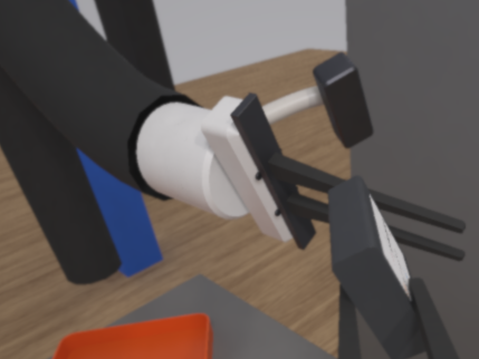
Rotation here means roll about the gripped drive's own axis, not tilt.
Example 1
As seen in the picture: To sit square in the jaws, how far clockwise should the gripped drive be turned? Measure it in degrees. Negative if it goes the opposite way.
25.7
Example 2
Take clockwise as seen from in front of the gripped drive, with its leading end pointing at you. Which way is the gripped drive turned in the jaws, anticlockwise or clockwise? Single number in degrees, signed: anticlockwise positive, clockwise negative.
-25.7
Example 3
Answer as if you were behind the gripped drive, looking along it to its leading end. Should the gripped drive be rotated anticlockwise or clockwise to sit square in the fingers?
Clockwise
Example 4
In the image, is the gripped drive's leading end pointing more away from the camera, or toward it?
Away
